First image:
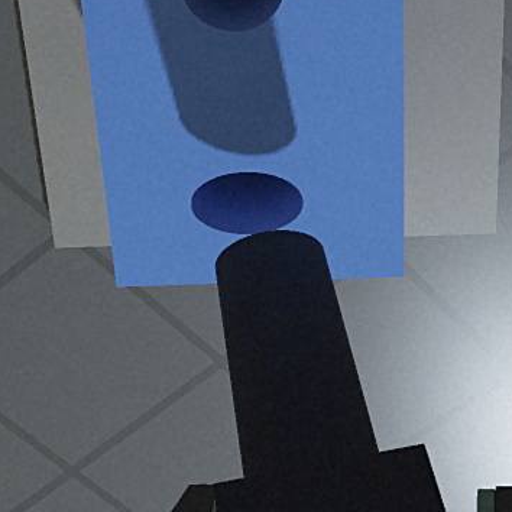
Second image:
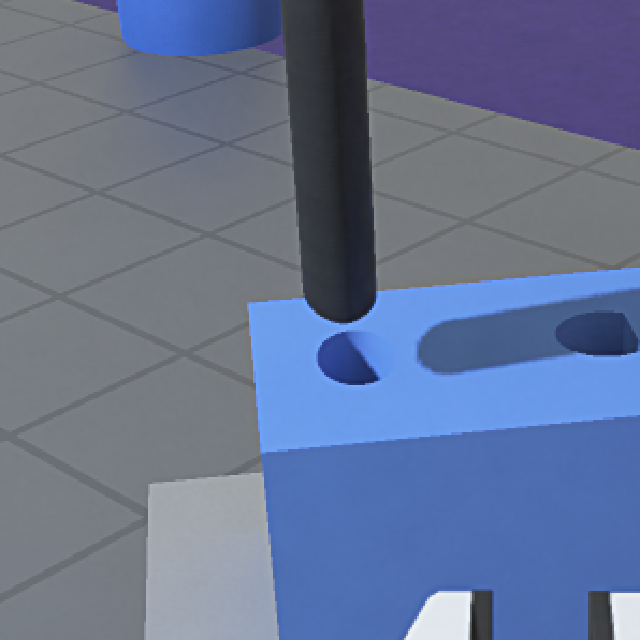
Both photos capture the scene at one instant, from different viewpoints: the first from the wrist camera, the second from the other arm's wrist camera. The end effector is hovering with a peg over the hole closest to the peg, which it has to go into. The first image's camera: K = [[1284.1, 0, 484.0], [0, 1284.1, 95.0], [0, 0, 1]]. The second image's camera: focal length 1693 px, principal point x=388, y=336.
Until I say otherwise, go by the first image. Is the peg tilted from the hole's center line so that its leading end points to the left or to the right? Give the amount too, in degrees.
9° left
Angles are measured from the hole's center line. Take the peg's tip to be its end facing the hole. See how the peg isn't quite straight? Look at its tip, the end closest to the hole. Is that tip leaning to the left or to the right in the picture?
Left
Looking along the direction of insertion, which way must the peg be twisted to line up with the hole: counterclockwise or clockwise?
clockwise
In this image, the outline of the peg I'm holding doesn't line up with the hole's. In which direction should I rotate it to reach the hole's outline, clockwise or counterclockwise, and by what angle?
Clockwise, 2°.
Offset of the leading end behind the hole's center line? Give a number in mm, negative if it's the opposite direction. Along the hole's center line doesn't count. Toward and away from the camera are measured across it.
1.3
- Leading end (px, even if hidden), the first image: x=269, y=256
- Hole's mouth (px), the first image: x=247, y=203
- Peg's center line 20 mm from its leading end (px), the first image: x=286, y=340
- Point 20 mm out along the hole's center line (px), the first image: x=238, y=279
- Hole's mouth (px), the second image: x=356, y=356
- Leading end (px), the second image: x=340, y=294
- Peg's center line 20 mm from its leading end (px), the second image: x=332, y=167
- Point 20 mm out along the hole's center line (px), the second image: x=347, y=227
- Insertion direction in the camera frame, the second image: [0.05, 0.89, 0.45]
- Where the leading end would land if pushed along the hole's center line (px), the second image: x=345, y=370
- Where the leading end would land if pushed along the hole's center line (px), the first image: x=273, y=213
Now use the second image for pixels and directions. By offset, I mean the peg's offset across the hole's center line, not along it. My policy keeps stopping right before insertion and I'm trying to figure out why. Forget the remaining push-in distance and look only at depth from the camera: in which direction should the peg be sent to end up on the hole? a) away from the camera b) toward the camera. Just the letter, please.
a
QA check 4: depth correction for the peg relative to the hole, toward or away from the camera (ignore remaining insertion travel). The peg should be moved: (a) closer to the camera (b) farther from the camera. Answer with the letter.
b
